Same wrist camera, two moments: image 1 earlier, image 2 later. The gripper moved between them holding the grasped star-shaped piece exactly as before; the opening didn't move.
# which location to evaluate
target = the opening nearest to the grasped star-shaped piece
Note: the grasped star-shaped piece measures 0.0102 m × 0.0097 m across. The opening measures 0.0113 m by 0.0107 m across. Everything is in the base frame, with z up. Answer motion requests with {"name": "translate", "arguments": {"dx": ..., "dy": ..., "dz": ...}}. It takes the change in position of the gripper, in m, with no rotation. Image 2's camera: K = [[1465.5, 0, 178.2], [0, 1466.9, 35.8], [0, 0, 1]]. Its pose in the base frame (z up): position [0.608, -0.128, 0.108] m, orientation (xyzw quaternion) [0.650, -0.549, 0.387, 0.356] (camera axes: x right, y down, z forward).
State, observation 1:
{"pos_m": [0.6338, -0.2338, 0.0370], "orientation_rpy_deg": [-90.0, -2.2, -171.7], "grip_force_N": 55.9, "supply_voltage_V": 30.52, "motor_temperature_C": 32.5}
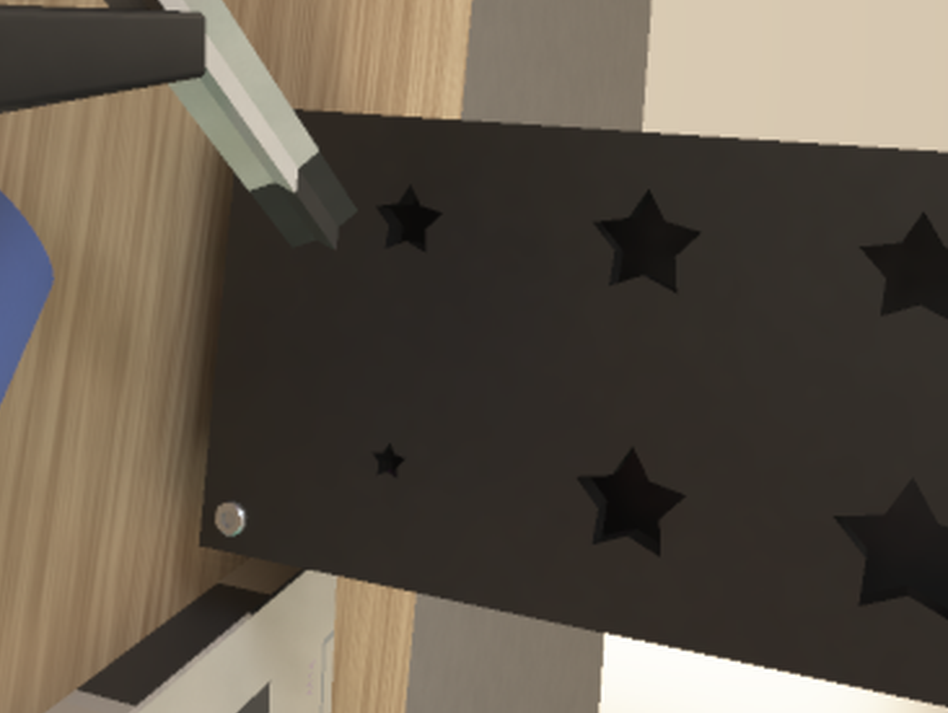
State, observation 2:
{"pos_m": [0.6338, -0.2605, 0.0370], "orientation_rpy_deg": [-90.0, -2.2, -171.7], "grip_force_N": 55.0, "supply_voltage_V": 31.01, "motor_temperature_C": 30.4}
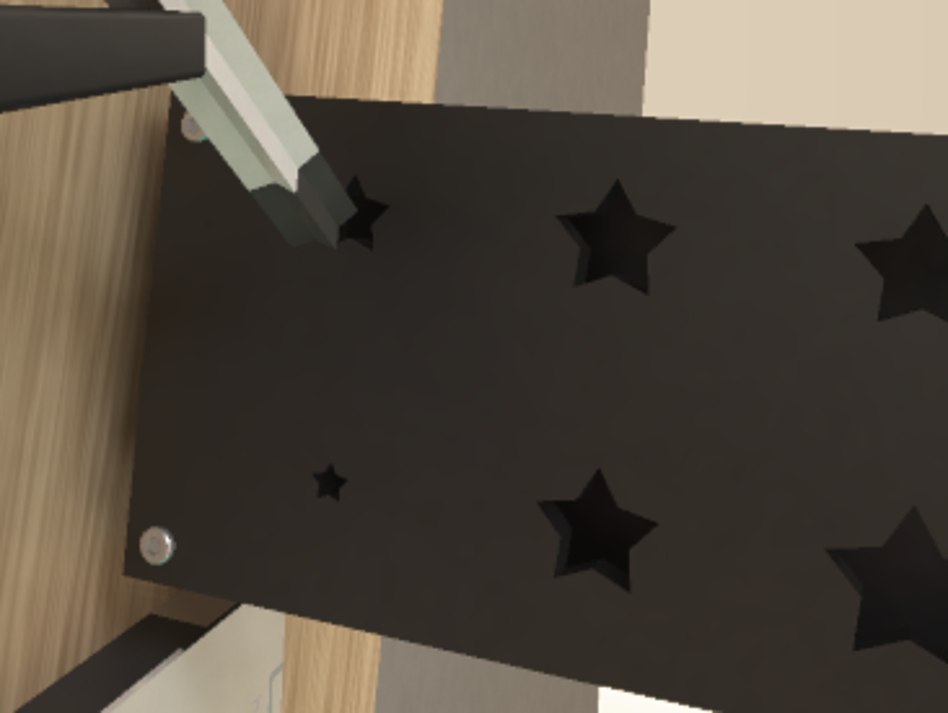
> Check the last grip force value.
55.0 N

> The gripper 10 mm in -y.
{"name": "translate", "arguments": {"dx": 0.0000, "dy": -0.0100, "dz": 0.0000}}

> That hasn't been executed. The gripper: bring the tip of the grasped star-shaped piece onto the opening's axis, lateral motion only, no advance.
{"name": "translate", "arguments": {"dx": 0.0011, "dy": 0.0000, "dz": 0.0003}}
